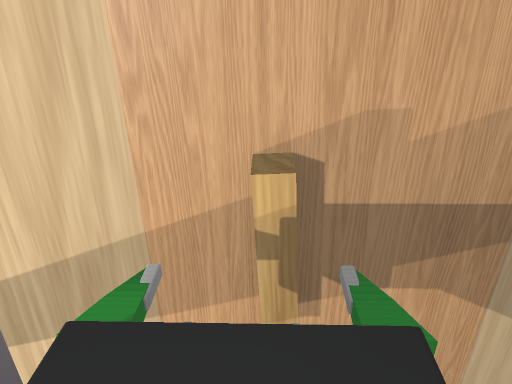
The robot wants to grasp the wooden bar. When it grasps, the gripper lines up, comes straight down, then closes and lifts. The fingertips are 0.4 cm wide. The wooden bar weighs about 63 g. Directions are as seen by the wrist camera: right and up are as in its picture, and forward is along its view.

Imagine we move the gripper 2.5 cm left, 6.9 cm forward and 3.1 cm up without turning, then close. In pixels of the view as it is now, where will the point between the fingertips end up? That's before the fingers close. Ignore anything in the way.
(212, 199)

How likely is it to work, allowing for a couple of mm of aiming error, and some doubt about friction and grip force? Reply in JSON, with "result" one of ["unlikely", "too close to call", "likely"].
{"result": "unlikely"}

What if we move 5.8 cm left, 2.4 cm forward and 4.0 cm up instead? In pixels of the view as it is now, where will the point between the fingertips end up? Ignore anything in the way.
(139, 184)

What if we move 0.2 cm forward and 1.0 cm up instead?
(250, 246)
